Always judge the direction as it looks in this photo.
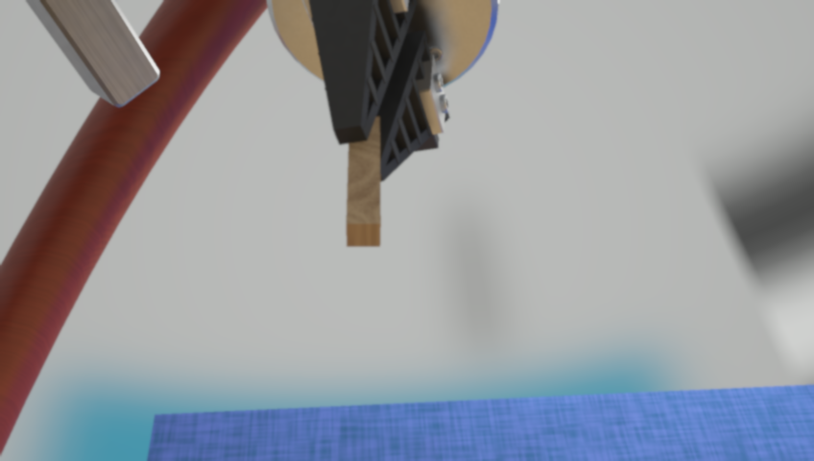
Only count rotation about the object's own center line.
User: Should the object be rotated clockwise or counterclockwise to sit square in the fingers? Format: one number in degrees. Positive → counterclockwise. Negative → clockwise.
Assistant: 17
